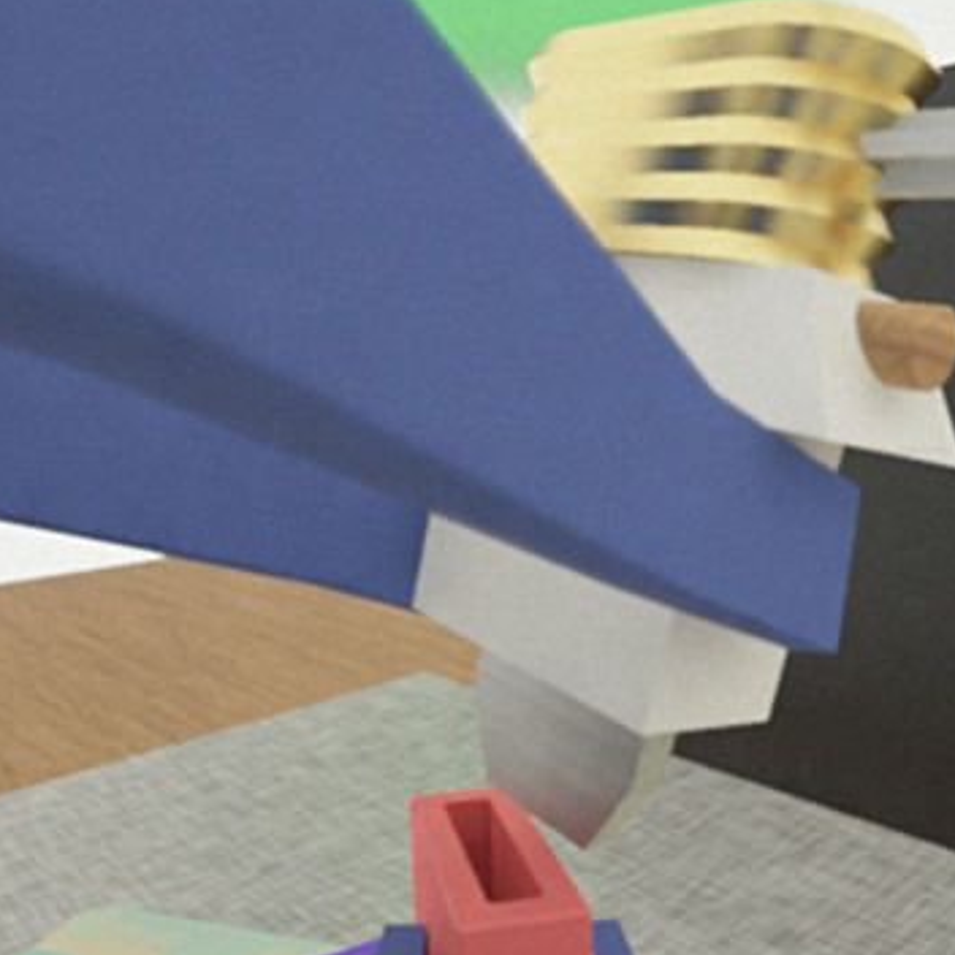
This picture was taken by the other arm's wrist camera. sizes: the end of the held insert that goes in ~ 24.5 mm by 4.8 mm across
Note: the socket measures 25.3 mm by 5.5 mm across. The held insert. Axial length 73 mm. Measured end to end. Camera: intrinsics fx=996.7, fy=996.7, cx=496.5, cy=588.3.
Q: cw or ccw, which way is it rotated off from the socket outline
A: ccw

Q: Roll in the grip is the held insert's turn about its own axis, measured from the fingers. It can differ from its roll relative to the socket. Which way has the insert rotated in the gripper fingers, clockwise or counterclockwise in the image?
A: Counterclockwise

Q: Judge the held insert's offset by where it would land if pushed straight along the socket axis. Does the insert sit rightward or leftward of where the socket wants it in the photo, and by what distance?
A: Rightward, 5.7 mm

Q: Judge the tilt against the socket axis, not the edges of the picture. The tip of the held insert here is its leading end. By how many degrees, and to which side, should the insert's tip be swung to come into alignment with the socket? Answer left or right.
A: 13 degrees, right

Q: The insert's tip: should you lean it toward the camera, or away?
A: toward

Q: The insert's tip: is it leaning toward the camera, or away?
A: away
